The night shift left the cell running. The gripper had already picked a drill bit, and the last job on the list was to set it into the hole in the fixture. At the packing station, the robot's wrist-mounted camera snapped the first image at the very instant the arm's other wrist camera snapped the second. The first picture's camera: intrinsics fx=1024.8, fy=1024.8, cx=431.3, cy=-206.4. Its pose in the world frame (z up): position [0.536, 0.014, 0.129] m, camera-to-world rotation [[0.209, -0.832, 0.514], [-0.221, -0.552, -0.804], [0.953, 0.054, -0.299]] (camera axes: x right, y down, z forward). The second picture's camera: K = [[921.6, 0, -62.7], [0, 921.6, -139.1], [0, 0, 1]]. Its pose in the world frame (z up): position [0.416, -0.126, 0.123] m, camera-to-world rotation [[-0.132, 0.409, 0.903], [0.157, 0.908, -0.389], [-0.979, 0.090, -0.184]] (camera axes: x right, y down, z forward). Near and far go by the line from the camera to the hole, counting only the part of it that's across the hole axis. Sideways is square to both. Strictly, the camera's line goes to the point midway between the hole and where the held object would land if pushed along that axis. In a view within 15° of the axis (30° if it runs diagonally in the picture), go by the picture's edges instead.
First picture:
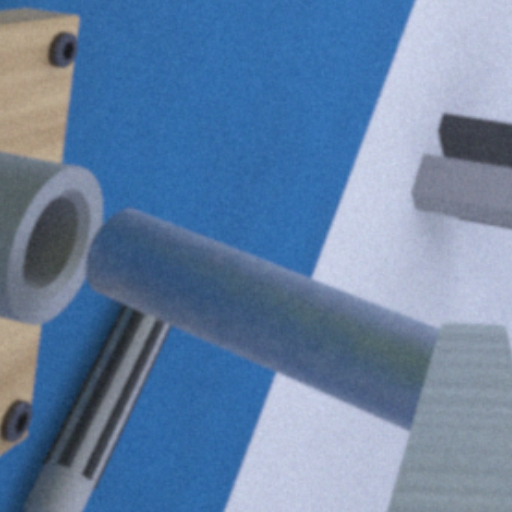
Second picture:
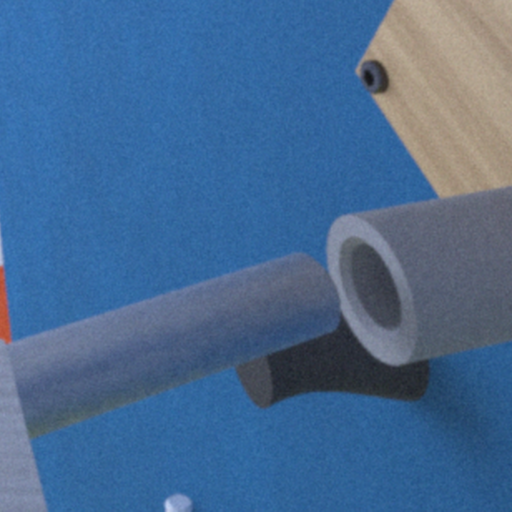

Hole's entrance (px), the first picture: [58, 243]
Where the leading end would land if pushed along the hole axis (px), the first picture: [64, 237]
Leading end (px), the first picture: [110, 247]
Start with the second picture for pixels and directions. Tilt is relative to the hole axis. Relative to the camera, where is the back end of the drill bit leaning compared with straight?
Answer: Toward the camera
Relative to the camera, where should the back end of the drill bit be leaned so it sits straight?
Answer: Away from the camera
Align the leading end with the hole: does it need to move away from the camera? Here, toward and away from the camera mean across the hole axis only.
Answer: No
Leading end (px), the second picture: [317, 289]
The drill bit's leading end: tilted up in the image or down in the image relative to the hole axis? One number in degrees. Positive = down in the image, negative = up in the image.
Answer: -6
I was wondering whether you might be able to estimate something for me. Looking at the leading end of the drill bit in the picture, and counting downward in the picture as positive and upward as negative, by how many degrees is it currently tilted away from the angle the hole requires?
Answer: -6°
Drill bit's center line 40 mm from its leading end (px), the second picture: [57, 377]
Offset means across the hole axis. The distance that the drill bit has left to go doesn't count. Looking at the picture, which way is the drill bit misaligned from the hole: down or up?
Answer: Up
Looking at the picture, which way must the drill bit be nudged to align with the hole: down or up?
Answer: Down
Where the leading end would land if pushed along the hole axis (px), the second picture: [362, 281]
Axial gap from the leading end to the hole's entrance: 6.9 mm
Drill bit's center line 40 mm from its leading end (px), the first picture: [382, 361]
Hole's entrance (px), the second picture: [368, 287]
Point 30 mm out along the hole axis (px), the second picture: [163, 328]
